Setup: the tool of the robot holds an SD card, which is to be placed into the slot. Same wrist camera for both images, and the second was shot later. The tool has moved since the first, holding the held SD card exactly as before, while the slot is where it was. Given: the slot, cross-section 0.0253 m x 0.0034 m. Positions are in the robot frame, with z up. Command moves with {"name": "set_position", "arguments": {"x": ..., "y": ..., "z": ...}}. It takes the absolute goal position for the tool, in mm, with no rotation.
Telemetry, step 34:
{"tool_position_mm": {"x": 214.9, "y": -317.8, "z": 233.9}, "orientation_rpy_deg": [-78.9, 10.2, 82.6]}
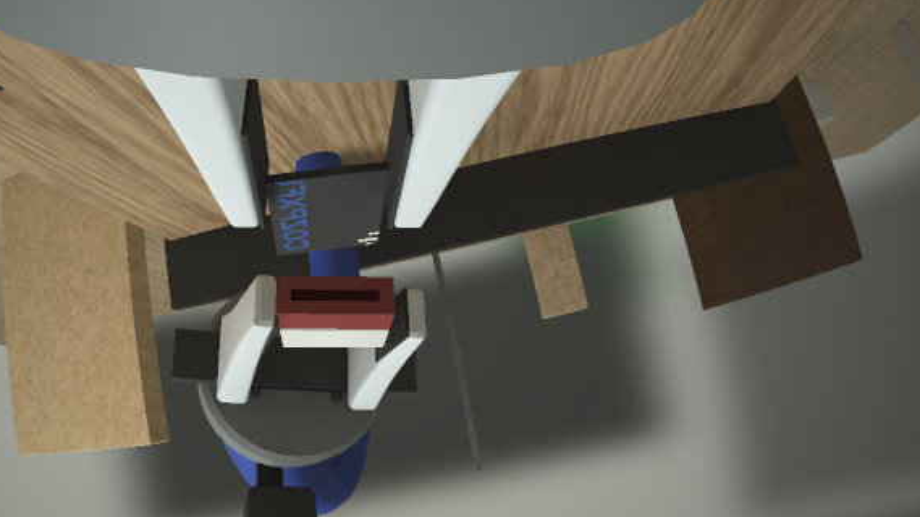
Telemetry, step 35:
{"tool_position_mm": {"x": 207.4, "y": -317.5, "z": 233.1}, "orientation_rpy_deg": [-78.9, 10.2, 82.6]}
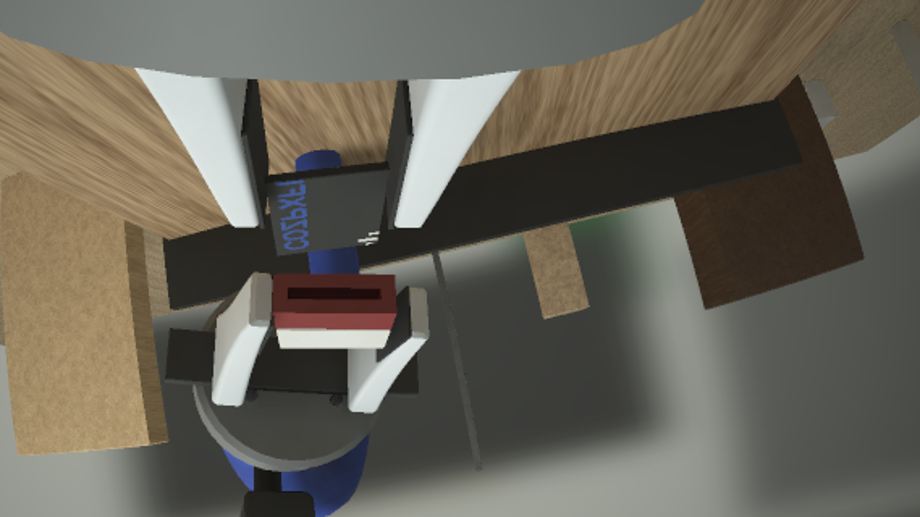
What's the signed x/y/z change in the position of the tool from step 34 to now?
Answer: {"x": -7.5, "y": 0.3, "z": -0.8}
